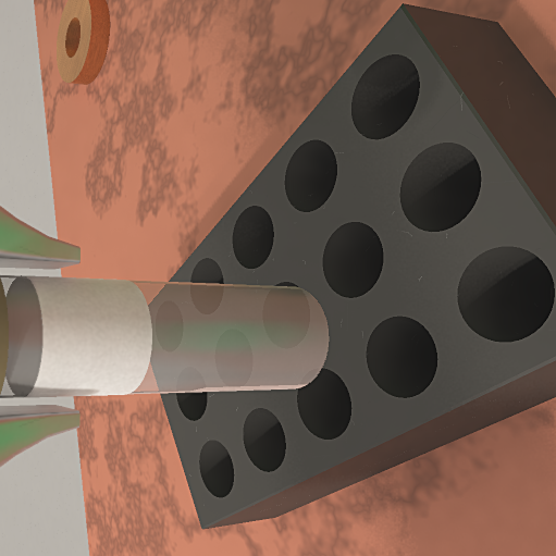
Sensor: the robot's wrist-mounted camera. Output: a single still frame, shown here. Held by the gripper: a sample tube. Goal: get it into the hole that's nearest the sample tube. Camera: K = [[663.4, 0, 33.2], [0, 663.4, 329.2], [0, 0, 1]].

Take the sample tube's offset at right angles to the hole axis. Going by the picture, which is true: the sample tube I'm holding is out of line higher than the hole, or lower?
lower

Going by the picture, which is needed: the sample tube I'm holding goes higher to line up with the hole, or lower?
higher

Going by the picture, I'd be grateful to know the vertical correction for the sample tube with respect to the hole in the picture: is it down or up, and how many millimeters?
Up, 8.5 mm

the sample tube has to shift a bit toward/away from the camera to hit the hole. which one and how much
toward, 0.7 mm

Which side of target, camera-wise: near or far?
Far.

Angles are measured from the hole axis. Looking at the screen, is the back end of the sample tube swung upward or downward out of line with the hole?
upward

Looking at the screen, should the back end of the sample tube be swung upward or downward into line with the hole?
downward
